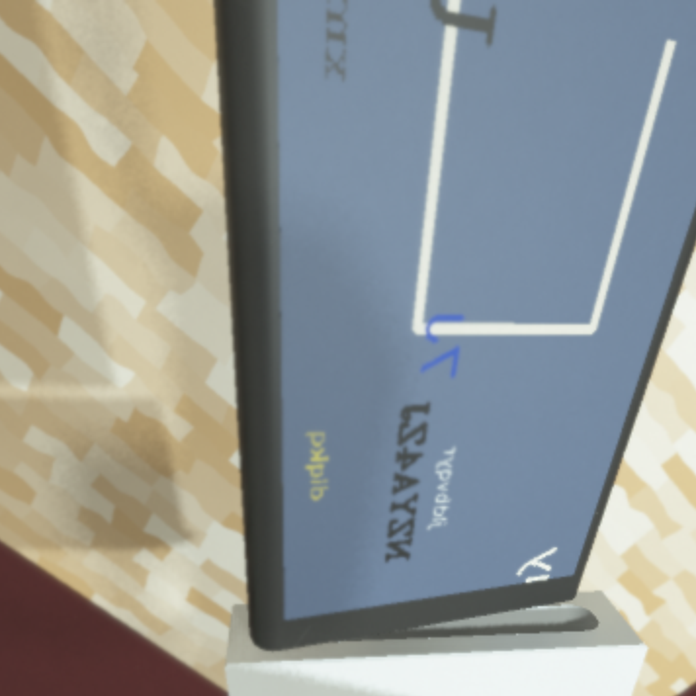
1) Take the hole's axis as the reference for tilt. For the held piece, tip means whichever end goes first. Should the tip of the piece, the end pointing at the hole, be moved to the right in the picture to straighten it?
Yes

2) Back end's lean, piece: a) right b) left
a

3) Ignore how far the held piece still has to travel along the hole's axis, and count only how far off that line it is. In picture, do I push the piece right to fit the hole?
Yes

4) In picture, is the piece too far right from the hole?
No

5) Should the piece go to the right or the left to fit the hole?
It should go to the right.

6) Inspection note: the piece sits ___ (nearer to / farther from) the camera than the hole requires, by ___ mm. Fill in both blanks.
Nearer to, 3 mm

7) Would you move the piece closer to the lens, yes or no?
No

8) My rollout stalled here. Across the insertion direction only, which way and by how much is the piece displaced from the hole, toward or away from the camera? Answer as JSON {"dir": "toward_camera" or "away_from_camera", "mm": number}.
{"dir": "toward_camera", "mm": 3}

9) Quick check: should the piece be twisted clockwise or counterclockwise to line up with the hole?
clockwise

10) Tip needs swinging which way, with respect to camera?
Toward the camera.

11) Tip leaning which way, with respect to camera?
Away from the camera.

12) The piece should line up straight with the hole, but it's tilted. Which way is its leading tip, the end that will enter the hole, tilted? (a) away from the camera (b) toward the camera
a
